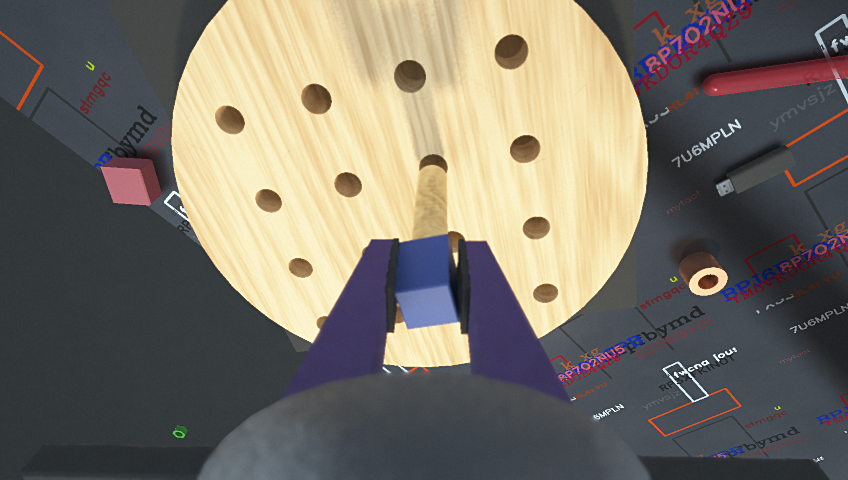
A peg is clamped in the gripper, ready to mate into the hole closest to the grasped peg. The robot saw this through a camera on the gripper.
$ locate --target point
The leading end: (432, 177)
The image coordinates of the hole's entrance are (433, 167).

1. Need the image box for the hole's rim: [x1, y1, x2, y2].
[419, 154, 447, 180]

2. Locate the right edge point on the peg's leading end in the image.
(444, 178)

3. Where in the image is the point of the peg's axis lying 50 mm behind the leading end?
(429, 249)

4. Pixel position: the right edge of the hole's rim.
(447, 169)

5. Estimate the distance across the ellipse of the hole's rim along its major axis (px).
29 px

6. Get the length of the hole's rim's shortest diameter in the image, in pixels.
27 px

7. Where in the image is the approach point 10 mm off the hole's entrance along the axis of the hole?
(432, 177)

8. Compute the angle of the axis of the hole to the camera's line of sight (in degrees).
25°

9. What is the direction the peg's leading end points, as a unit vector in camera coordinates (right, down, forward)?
[0.03, -0.60, 0.80]

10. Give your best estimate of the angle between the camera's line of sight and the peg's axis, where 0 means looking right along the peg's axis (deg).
29°

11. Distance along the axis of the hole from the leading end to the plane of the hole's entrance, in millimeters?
9.8 mm

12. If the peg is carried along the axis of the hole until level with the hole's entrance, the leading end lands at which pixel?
(433, 167)

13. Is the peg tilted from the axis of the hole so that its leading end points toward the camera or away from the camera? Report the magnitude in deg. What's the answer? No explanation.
Toward, 3°

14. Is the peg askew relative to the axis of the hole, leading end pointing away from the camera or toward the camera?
Toward

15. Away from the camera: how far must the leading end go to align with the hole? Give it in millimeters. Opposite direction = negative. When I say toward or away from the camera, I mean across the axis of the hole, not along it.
0.0

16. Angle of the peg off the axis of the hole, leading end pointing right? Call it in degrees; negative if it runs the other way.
-2

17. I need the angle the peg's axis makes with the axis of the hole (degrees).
4°
